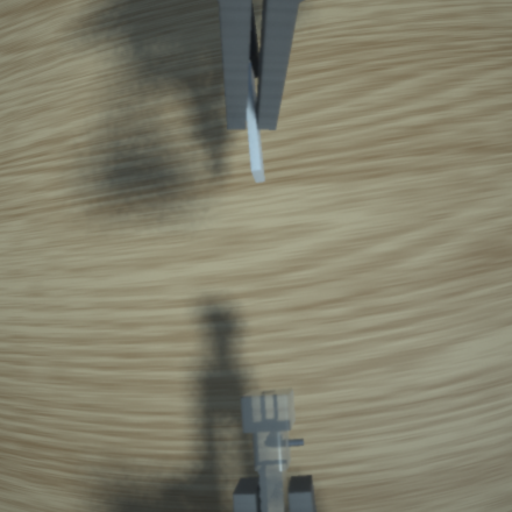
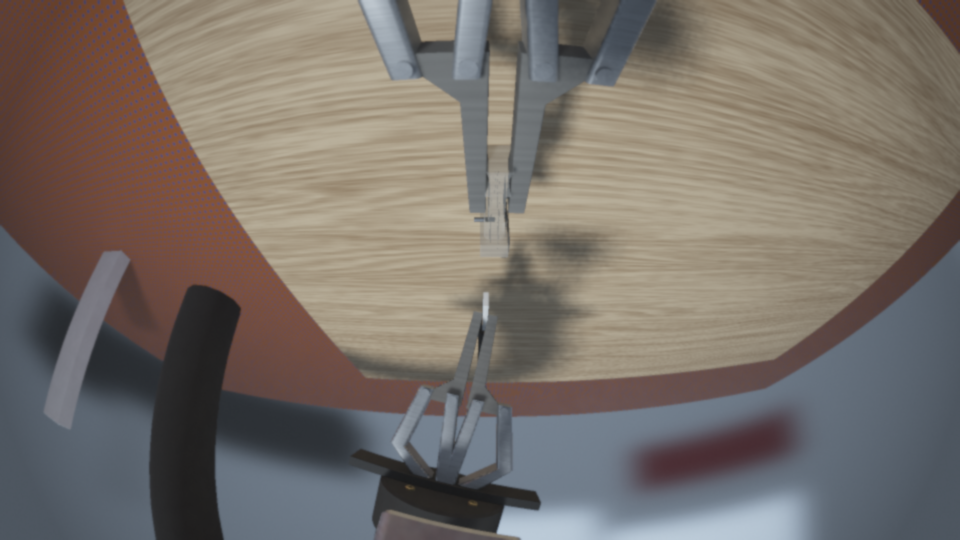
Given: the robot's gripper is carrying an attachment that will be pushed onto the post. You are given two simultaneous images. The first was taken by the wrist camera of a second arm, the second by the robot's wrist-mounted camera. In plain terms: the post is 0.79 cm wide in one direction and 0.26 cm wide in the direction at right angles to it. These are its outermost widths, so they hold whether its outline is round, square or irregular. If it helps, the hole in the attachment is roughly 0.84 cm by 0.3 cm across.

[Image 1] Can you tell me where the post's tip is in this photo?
(258,176)
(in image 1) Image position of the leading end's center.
(268,392)
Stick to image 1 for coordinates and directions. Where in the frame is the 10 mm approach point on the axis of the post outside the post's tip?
(261,211)
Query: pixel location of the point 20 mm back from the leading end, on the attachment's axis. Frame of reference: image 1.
(273,470)
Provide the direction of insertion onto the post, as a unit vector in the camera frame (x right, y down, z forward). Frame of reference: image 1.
[-0.06, -0.92, 0.38]
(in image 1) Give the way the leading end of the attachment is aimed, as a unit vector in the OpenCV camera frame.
[-0.06, -0.92, 0.38]
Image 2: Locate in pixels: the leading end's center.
(493,239)
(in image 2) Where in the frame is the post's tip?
(485,299)
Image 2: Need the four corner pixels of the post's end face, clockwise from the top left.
(483,292), (488,292), (488,306), (483,306)
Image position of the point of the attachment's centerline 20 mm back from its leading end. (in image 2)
(496,207)
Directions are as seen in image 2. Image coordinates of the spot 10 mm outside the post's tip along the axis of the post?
(486,290)
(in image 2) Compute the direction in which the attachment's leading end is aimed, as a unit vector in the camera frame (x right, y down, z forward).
[-0.01, 0.48, 0.87]
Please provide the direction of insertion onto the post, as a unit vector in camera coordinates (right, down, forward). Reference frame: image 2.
[-0.01, 0.48, 0.87]
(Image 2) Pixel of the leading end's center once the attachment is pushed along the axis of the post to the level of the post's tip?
(489,299)
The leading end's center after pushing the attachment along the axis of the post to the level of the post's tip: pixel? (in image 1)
(252,176)
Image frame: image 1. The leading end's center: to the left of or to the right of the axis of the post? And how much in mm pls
1.7 mm left
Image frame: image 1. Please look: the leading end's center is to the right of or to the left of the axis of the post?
Left
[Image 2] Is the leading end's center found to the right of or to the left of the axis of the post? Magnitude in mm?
1.7 mm right
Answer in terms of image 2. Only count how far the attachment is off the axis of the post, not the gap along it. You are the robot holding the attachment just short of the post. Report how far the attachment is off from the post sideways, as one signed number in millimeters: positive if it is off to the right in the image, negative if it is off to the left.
+1.7 mm
